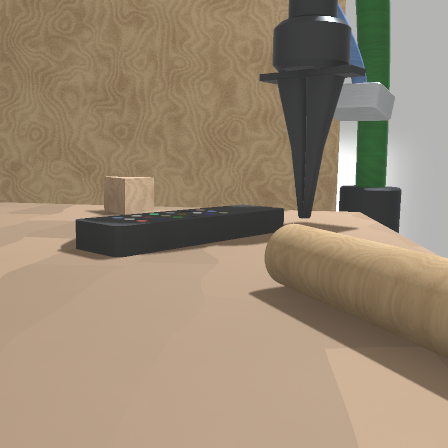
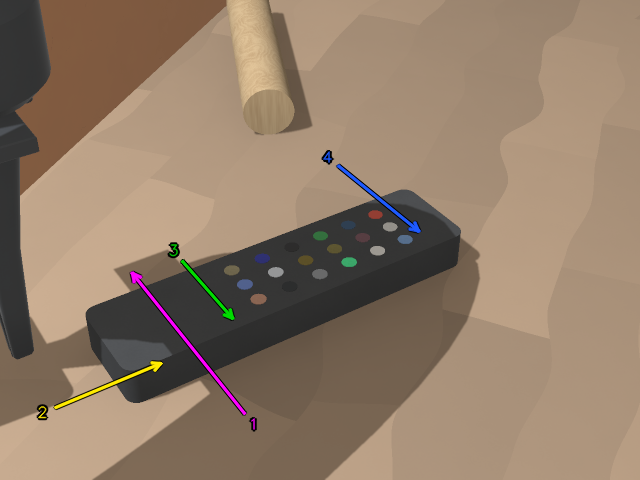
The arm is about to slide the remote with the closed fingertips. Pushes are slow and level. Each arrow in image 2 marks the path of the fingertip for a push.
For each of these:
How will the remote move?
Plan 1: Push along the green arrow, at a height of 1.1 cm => It slides, and turns counterclockwise by about 20° (seen from above).
